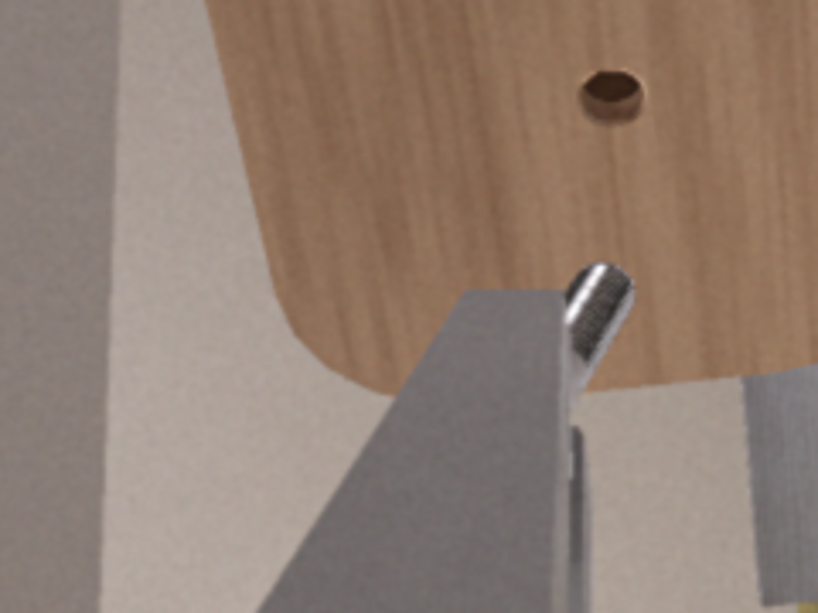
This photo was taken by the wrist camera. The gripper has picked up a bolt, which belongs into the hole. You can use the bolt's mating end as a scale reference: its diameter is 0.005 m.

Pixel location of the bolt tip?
(604, 290)

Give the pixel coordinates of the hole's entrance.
(612, 97)

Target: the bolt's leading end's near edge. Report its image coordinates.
(606, 260)

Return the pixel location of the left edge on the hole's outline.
(579, 98)

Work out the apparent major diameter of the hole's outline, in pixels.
64 px

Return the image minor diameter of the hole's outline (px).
52 px

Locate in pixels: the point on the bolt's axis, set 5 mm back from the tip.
(587, 318)

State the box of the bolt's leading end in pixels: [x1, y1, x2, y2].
[573, 261, 636, 319]

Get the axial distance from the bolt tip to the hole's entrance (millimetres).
25 mm

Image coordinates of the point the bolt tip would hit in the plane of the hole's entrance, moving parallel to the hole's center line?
(603, 100)

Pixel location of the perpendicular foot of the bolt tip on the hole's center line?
(614, 287)

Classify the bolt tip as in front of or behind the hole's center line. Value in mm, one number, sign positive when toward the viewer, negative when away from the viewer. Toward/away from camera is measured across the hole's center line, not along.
0

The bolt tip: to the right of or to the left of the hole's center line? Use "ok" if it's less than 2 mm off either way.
ok

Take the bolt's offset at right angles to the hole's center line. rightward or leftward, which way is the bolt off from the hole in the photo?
leftward

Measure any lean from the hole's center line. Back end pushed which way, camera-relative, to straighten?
Away from the camera.

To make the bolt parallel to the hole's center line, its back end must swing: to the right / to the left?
right
